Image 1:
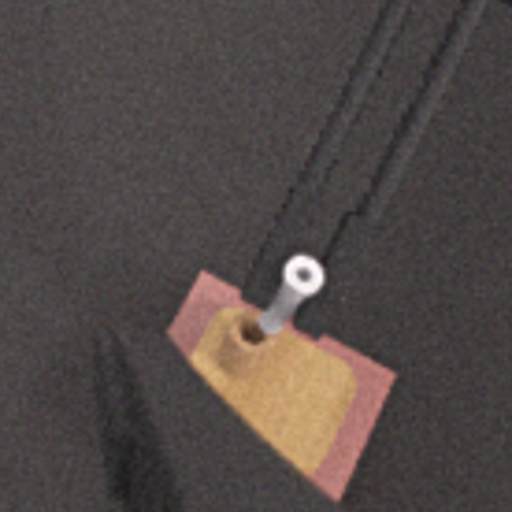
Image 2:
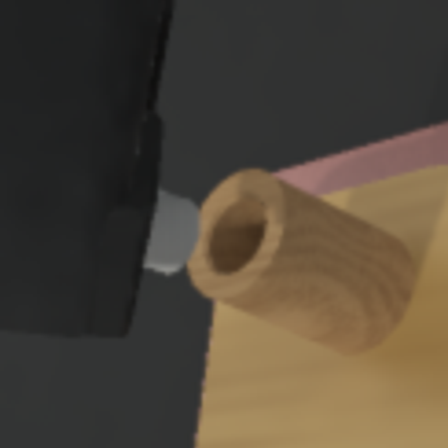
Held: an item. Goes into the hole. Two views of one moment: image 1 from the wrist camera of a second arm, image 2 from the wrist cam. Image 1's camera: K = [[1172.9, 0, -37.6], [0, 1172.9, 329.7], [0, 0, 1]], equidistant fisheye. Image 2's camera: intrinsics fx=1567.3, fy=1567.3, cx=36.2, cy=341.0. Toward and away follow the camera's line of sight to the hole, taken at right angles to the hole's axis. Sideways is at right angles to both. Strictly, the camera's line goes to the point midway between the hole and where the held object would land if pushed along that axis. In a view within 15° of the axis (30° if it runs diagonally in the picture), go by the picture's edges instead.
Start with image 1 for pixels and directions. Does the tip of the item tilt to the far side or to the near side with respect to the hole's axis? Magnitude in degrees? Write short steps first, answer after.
Tip at (271, 321)
20 mm back along its center line: (294, 288)
If it were straight, that would be at (291, 282)
The difference has a component of 4.3 px to the near side
At about 3.77 px/mm, that's 4.3 / 3.77 = 1.1 mm
Its tail end leans asin(1.1 / 20) = 3° that way, so its tip points to the far side
Answer: Far side, 3°

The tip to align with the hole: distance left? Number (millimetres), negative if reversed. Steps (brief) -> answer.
Tip at (271, 321), hole at (253, 330)
Gap along the axis ≈ 6.9 mm
Pushed straight in, it lands at (264, 334)
Its miss has a component of 11.3 px right
Scale that way ≈ 4.08 px/mm
Offset = 11.3 / 4.08 = 2.8 mm
Answer: +2.8

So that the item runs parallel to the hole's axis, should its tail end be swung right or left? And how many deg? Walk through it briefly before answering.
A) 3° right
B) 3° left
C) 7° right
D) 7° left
Tip at (271, 321)
20 mm back along its center line: (294, 288)
If it were straight, that would be at (291, 282)
The difference has a component of 5.0 px right
At about 4.44 px/mm, that's 5.0 / 4.44 = 1.1 mm
Its tail end leans asin(1.1 / 20) = 3° that way, so its tip points left
Answer: B
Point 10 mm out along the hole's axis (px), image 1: (263, 312)
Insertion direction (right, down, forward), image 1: [0.00, 0.44, 0.90]
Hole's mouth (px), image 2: (234, 233)
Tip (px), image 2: (176, 236)
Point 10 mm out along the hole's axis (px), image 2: (148, 193)
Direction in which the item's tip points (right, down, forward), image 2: [0.82, 0.23, 0.52]
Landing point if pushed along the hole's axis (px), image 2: (235, 262)

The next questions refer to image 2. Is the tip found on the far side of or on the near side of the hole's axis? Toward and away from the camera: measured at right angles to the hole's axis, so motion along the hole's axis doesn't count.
Near side

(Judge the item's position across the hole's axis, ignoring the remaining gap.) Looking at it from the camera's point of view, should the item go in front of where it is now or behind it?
behind
